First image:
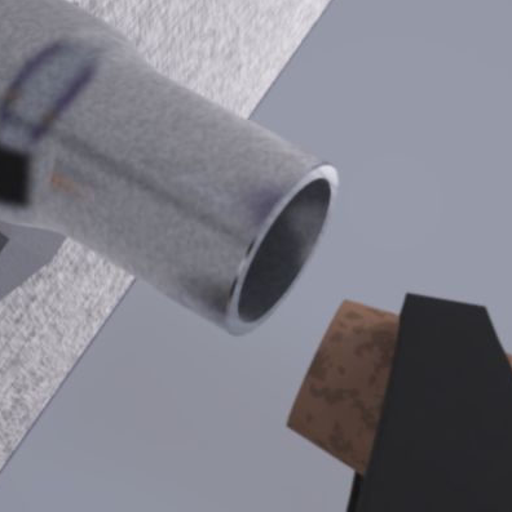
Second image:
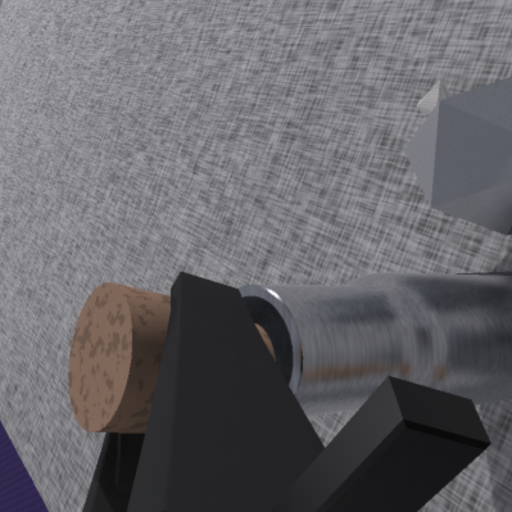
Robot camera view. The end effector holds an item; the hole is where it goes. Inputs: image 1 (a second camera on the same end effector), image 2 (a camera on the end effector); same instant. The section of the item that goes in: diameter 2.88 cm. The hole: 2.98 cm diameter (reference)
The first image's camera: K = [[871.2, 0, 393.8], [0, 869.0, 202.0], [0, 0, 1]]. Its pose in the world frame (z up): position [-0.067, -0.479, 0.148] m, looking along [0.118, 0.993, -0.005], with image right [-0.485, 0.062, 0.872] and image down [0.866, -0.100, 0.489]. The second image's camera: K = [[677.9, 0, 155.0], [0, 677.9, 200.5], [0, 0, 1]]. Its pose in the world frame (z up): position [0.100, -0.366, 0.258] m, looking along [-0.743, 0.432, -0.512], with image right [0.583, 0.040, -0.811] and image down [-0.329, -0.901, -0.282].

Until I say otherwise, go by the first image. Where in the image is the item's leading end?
(316, 361)
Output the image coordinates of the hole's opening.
(286, 250)
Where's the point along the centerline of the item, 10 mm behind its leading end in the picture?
(369, 386)
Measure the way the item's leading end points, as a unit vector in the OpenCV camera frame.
[-0.91, -0.41, 0.06]
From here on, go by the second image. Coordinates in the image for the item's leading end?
(243, 372)
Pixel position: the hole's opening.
(252, 352)
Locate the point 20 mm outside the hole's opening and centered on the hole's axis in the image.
(191, 356)
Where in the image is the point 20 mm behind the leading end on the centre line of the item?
(170, 363)
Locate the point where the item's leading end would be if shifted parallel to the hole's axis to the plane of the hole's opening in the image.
(291, 368)
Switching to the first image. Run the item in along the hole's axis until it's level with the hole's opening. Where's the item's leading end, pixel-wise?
(242, 318)
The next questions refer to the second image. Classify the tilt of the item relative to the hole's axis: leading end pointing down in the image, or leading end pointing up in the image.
down
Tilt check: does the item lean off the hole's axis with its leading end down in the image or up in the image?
down
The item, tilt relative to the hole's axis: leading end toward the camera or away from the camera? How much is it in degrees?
toward, 4 degrees
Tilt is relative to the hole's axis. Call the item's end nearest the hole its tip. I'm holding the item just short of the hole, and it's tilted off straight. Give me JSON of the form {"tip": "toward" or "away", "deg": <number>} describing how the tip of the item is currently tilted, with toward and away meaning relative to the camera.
{"tip": "toward", "deg": 4}
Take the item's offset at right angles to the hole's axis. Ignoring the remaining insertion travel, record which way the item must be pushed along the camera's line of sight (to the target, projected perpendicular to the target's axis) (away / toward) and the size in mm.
Away, 13.6 mm
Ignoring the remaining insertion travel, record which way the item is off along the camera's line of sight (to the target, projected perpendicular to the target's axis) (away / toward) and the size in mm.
Toward, 13.6 mm
